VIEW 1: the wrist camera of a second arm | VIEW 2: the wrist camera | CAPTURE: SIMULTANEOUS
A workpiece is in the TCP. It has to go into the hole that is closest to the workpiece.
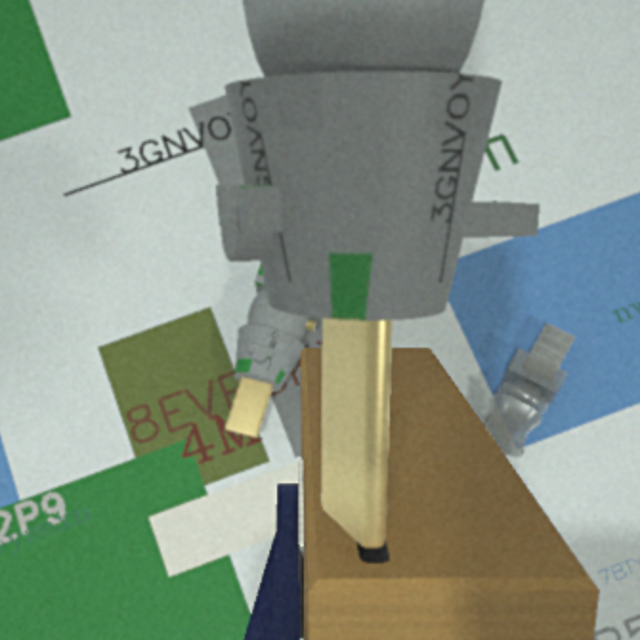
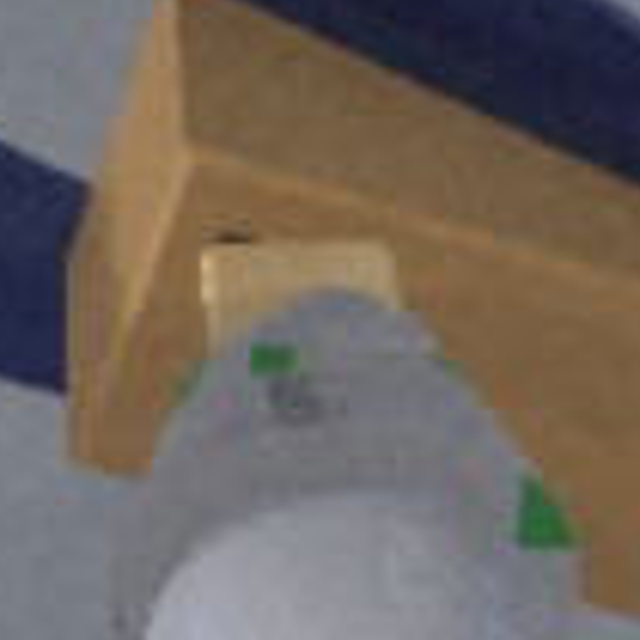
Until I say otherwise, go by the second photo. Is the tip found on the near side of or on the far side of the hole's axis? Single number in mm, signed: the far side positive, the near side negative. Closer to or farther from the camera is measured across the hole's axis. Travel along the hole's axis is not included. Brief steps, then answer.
The second photo: tip at [297, 257], hole at [303, 274]
The first photo: tip at [351, 524], hole at [370, 536]
Let g be the gap along the axis, d the offset away from the second photo's camera, and s the offset to the right in the second photo
s ≈ -0.3 mm
In the second photo it looks -1.2 mm out along the axis: 0.48 g + 0.88 d = -1.2
In the first photo it looks 1.1 mm out along the axis: 0.92 g + 0.2 d + 0.33 s = 1.1
Solving: g = 1.8 mm, d = -2.4 mm
So: -2.4

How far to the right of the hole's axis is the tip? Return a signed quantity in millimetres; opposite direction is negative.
-0.3

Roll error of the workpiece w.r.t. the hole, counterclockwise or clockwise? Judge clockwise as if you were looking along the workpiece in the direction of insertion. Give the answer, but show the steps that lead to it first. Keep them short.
Across its tip, its midline runs from [208, 258] to [386, 256]
Matched to the hole, that would run from [213, 232] to [380, 281]
So it's rolled about 18° counterclockwise
So: counterclockwise

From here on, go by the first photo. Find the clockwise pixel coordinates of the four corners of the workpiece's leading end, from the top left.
[320, 506], [340, 503], [387, 545], [364, 548]

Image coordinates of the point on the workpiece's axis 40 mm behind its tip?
[359, 98]

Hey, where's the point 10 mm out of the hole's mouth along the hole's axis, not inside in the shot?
[372, 443]

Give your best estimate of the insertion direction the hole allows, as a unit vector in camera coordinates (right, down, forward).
[0.00, 0.94, 0.33]

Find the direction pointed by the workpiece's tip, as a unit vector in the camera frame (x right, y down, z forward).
[0.00, 0.95, 0.32]

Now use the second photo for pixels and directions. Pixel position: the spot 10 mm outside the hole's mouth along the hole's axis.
[312, 345]

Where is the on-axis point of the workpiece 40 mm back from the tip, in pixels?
[343, 581]

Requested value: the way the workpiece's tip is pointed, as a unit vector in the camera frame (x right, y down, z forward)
[-0.03, -0.64, 0.77]

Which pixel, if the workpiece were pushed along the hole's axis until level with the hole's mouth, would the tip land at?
[295, 244]

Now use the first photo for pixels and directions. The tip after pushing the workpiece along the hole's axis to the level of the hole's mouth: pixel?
[351, 541]
